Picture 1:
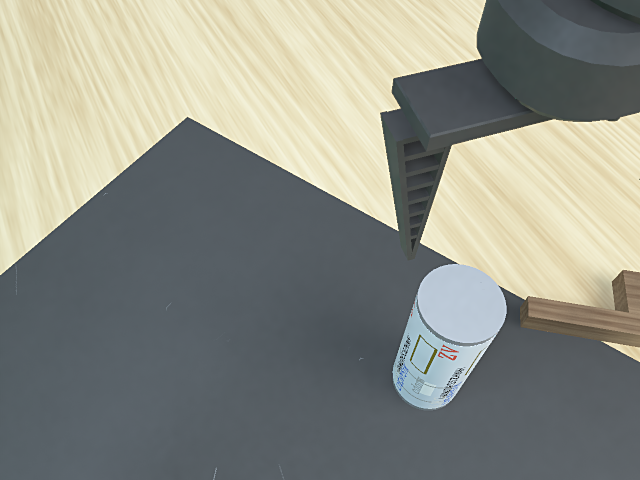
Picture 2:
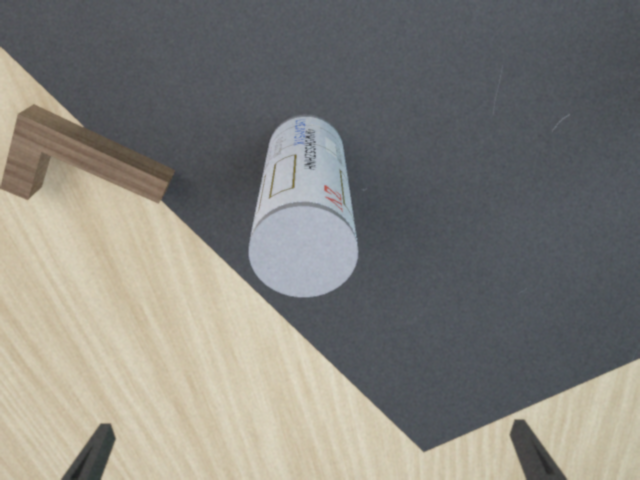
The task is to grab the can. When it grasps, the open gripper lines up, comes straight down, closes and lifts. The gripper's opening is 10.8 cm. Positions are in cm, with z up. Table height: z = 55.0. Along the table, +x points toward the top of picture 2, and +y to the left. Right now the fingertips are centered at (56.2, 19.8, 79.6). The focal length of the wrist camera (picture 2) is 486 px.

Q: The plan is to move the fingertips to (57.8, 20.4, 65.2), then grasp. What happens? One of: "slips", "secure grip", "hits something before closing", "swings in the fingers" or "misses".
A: misses

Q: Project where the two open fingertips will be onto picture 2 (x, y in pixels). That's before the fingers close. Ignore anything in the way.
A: (193, 163) and (407, 163)

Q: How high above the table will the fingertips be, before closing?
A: 10.2 cm

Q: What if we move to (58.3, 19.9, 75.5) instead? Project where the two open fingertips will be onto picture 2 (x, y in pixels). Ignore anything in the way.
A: (141, 276) and (479, 274)

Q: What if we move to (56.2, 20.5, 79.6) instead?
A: (88, 431) and (487, 427)
